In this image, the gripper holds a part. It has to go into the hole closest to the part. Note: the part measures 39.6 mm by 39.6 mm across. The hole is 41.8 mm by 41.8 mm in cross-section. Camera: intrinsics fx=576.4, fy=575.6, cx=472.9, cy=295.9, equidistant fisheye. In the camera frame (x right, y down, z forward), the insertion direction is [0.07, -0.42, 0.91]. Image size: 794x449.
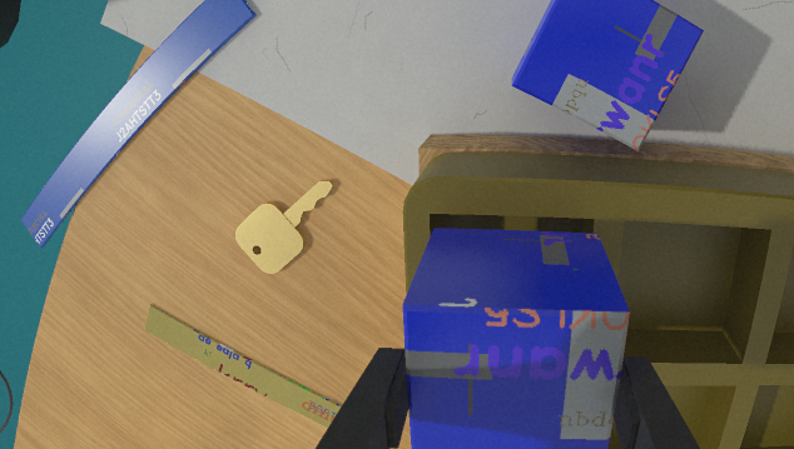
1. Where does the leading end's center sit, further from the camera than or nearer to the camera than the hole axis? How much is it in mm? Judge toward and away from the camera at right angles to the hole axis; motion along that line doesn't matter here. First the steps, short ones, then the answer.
Leading end at [513, 303], hole at [509, 291]
Gap along the axis ≈ 6.7 mm
Pushed straight in, it lands at [513, 292]
Its miss has a component of 0.8 px further from the camera
Scale that way ≈ 3.43 px/mm
Offset = 0.8 / 3.43 = 0.2 mm
Answer: Further, 0.2 mm

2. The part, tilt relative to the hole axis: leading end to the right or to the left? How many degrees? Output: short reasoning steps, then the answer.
Leading end at [513, 303]
30 mm back along its center line: [512, 365]
If it were straight, that would be at [512, 364]
The difference has a component of 0.2 px to the left
At about 4.79 px/mm, that's 0.2 / 4.79 = 0.0 mm
Its tail end leans asin(0.0 / 30) = 0° that way
Answer: 0°

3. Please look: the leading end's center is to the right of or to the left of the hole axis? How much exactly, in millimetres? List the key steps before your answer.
Leading end at [513, 303], hole at [509, 291]
Gap along the axis ≈ 6.7 mm
Pushed straight in, it lands at [513, 292]
Its miss has a component of 4.0 px to the right
Scale that way ≈ 3.77 px/mm
Offset = 4.0 / 3.77 = 1.1 mm
Answer: Right, 1.1 mm

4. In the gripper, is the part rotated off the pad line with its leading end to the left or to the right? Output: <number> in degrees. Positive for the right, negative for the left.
0
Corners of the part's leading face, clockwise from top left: [438, 230], [593, 235], [580, 368], [440, 363]
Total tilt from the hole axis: 0°
